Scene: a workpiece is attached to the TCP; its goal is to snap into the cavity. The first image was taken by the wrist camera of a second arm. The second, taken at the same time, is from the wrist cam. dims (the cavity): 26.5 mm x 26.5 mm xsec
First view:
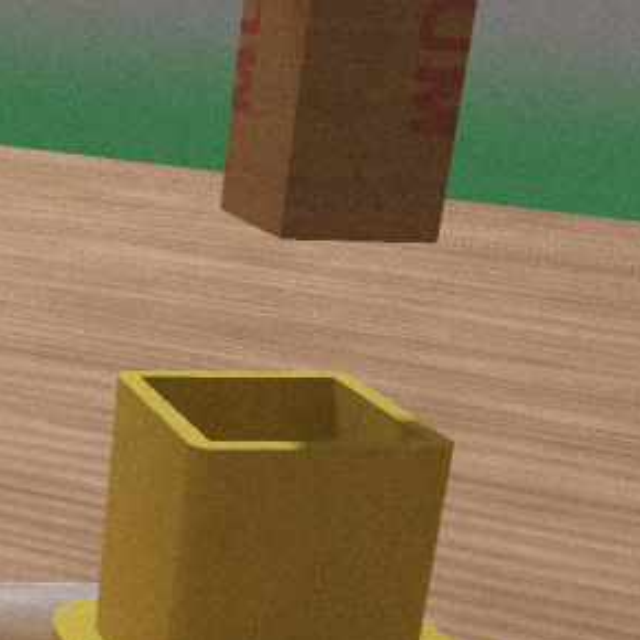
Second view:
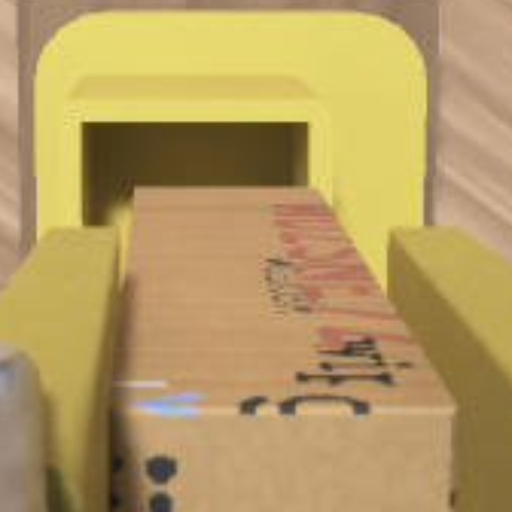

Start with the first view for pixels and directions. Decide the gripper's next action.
It's lined up and straight, so push it straight in.
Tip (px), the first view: (324, 226)
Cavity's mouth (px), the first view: (277, 406)
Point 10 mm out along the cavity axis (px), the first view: (287, 325)
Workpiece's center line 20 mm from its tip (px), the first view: (349, 44)
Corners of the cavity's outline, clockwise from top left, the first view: (139, 376), (333, 377), (429, 439), (210, 441)
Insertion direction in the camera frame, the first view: [-0.06, 0.93, 0.36]
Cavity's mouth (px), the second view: (195, 234)
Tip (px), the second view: (225, 275)
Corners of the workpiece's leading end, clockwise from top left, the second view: (134, 186), (317, 186), (314, 363), (135, 363)
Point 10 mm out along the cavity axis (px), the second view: (196, 250)
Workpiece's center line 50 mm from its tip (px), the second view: (250, 413)
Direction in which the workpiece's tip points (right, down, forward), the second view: [0.00, -0.15, 0.99]
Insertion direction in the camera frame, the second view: [0.00, -0.15, 0.99]
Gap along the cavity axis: 21.7 mm
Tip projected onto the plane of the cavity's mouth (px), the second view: (218, 238)
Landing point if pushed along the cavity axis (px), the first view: (299, 407)
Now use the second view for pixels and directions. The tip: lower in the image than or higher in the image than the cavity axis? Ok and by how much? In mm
Lower, 0.5 mm
